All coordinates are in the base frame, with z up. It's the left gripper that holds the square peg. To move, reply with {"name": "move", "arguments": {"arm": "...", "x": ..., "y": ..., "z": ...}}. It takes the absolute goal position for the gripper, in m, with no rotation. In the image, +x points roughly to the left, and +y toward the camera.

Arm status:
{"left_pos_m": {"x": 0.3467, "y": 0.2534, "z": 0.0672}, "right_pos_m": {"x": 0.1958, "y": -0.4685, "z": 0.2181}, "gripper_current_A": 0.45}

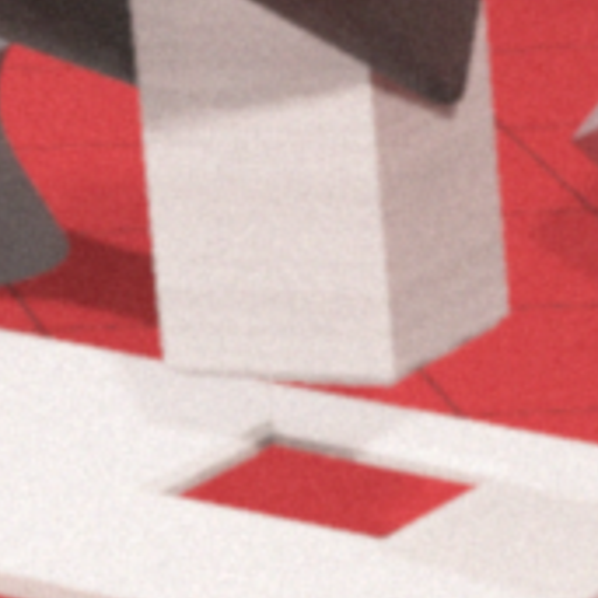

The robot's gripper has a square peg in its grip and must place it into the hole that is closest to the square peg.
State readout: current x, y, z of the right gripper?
{"x": 0.1958, "y": -0.4685, "z": 0.2181}
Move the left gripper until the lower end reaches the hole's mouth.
{"name": "move", "arguments": {"arm": "left", "x": 0.3476, "y": 0.2519, "z": 0.0544}}
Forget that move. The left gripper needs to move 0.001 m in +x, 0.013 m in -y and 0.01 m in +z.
{"name": "move", "arguments": {"arm": "left", "x": 0.3477, "y": 0.2404, "z": 0.0772}}
